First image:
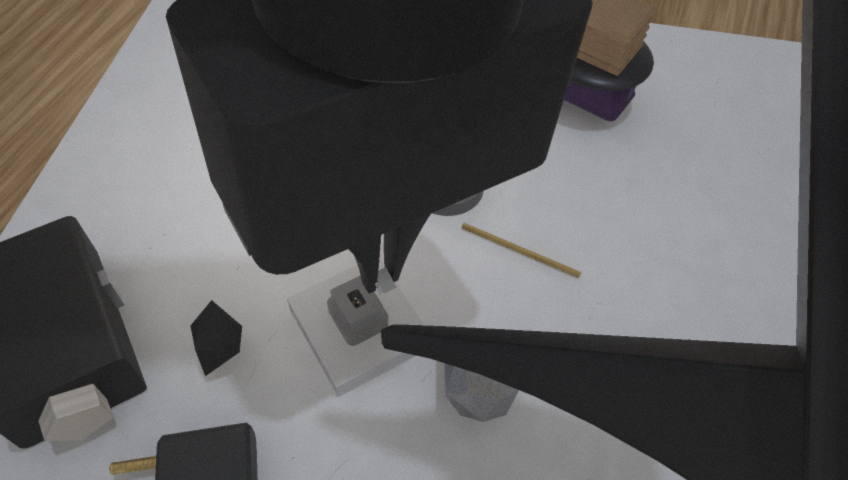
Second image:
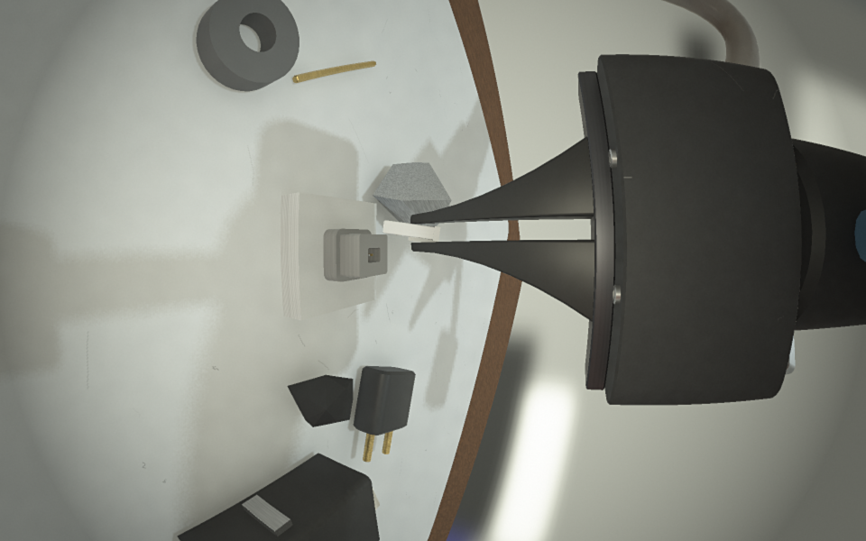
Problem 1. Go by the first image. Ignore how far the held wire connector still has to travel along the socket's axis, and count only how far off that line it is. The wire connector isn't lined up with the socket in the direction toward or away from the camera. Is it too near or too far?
Too far

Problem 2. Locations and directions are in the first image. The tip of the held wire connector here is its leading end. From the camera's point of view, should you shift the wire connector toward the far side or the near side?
The near side

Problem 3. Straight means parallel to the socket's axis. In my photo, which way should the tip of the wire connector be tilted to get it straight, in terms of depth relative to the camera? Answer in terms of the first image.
Toward the camera

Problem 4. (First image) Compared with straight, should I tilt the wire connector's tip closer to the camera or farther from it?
Closer to the camera.

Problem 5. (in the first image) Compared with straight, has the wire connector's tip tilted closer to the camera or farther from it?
Farther from the camera.

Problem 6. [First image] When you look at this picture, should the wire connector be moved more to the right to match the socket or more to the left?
left

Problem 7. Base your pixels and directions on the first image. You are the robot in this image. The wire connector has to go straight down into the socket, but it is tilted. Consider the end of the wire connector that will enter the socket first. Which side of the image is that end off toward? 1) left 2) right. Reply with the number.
1
